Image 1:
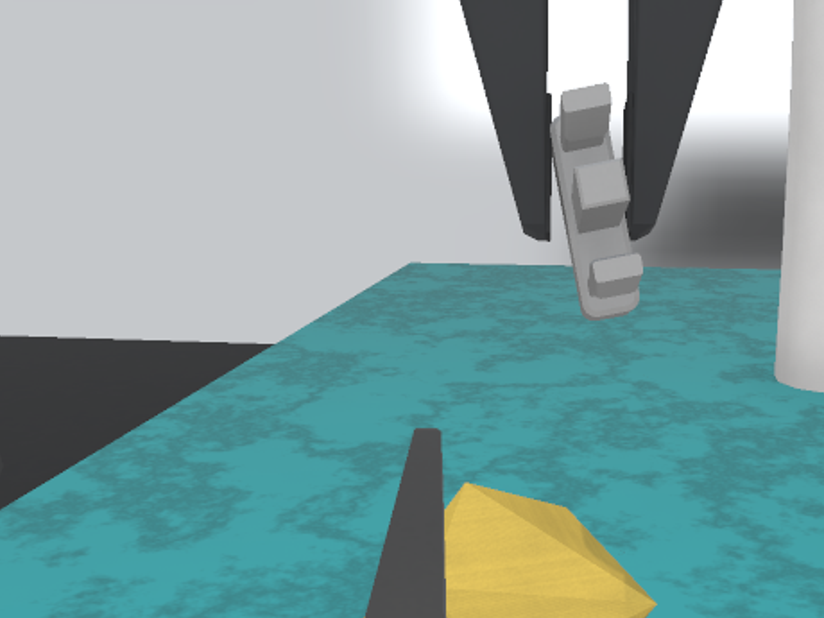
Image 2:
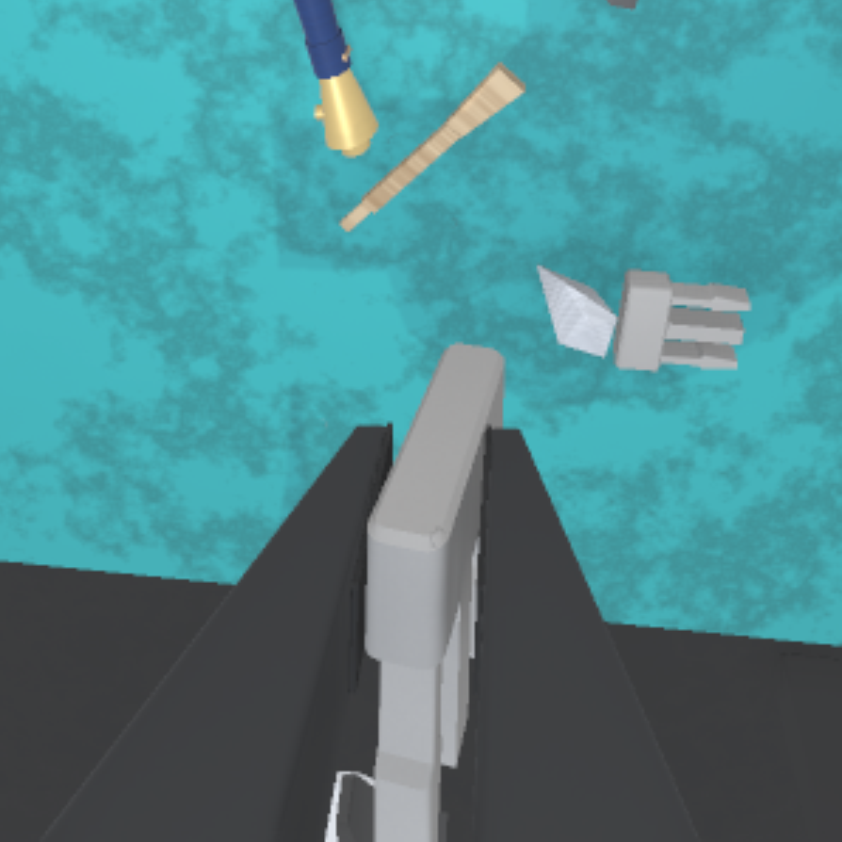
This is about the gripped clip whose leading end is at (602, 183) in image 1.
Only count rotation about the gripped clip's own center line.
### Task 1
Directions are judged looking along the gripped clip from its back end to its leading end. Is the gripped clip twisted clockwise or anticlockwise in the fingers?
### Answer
clockwise

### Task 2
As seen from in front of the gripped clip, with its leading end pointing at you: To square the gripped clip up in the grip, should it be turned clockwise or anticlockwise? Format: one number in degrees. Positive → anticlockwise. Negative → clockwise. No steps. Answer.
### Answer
-11

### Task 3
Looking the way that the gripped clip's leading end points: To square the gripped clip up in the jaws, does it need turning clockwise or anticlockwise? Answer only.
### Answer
anticlockwise

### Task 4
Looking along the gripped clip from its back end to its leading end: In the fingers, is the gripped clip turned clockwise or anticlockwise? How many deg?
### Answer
clockwise, 11 degrees
